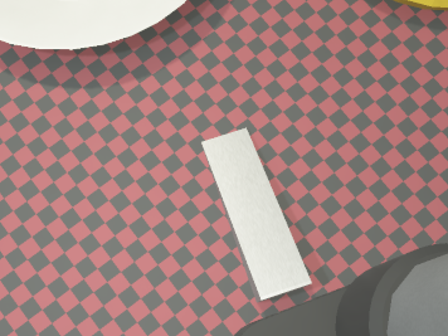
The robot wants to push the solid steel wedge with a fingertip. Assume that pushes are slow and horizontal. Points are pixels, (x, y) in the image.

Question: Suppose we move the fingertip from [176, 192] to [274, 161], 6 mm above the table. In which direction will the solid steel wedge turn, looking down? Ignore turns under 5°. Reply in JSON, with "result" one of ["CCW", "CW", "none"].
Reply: {"result": "CW"}
